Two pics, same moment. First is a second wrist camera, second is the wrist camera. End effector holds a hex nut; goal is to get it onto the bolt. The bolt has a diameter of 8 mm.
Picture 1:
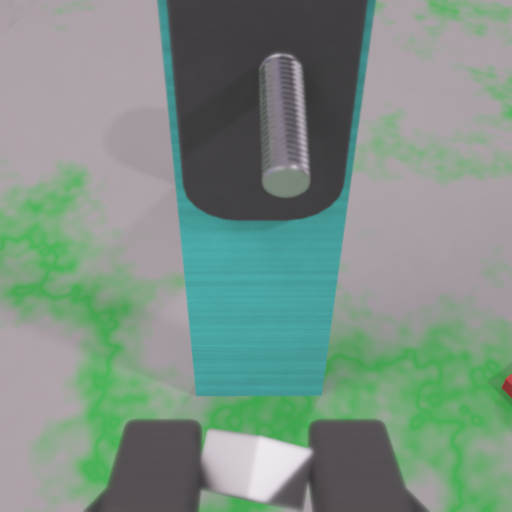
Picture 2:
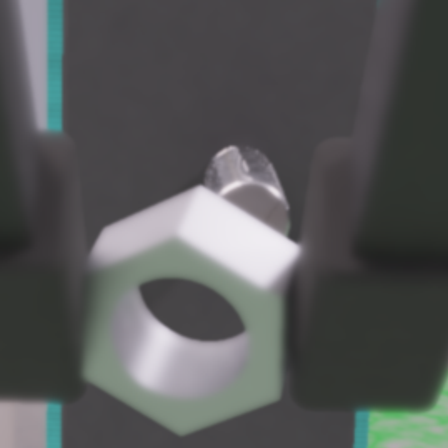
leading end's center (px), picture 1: (260, 441)
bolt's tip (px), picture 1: (286, 183)
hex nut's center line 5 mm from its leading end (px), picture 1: (253, 484)
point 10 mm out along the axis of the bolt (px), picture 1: (288, 232)
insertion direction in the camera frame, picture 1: [-0.01, -0.74, 0.67]
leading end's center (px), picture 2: (201, 285)
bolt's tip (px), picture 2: (249, 221)
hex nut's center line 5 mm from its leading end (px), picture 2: (185, 324)
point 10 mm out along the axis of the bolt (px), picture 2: (253, 240)
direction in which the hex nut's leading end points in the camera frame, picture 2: [0.20, -0.54, 0.82]
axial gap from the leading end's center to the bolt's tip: 44.7 mm
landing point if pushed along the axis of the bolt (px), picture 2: (198, 187)
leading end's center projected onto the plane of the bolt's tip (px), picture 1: (256, 170)

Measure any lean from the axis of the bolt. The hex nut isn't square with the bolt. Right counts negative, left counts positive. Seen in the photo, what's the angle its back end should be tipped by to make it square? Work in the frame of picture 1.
-12.4°

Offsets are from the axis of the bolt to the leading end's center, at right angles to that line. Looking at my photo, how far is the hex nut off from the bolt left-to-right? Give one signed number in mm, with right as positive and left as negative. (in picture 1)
-4.8 mm

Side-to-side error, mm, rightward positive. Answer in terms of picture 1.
-4.8 mm

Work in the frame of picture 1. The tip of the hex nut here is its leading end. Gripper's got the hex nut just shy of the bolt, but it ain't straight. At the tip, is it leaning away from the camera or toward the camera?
Toward

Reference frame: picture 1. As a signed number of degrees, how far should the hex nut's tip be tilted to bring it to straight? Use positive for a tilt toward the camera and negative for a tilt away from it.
-18.0°

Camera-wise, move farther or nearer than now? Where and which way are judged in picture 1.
Farther

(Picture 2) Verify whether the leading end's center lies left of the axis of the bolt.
yes

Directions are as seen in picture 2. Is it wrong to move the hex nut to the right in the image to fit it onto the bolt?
No
